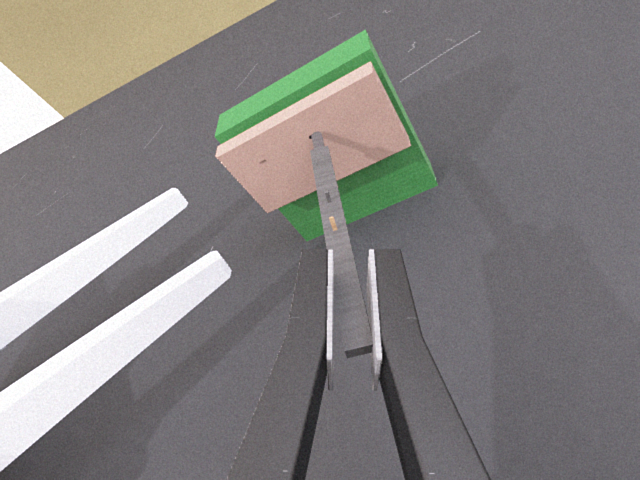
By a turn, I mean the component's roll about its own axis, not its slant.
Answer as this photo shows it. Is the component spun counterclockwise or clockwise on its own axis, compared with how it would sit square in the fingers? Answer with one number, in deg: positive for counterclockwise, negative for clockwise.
12.6
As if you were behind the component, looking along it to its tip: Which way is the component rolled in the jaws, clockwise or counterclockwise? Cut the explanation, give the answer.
Counterclockwise
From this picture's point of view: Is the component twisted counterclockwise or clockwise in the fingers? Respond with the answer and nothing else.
Counterclockwise
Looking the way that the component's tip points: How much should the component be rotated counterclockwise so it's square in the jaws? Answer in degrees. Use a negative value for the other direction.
-12.6
